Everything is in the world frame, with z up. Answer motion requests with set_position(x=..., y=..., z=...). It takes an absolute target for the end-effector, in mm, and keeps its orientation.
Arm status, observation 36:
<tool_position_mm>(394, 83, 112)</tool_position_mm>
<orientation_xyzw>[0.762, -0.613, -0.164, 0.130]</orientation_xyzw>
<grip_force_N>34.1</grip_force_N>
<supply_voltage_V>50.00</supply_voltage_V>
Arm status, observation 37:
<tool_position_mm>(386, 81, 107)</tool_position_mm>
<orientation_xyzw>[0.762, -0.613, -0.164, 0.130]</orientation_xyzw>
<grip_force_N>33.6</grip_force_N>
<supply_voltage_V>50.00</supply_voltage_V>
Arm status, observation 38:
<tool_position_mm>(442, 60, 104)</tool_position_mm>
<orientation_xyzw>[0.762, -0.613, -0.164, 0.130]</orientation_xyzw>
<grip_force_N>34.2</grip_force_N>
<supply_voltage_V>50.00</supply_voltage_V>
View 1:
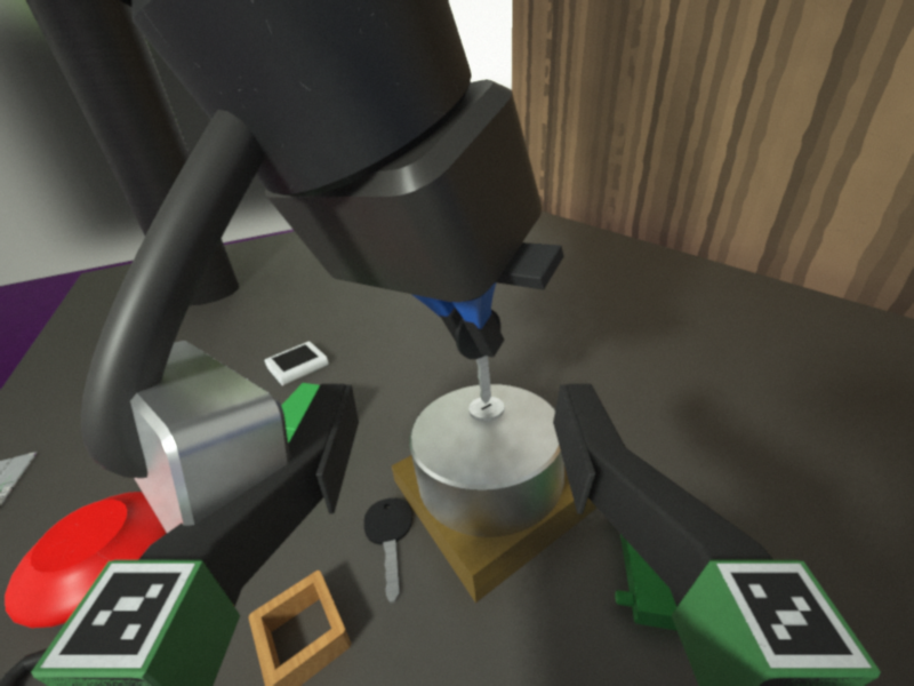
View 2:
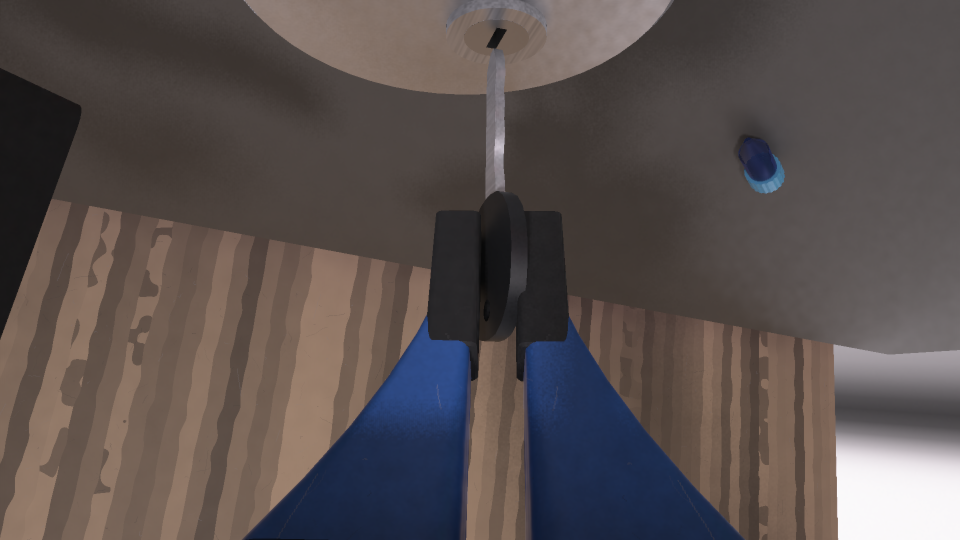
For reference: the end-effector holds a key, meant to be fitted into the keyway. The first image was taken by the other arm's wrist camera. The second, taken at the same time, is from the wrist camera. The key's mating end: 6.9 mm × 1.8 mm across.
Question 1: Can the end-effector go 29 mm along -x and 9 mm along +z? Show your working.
Now at (442, 60, 104)
Move by (-29, 0, 9)
x: 442 - 29 = 413
y: 60 + 0 = 60
z: 104 + 9 = 113
Final answer: set_position(x=413, y=60, z=113)
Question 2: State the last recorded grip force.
34.2 N
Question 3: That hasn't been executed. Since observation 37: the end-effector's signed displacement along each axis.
(56, -21, -3)
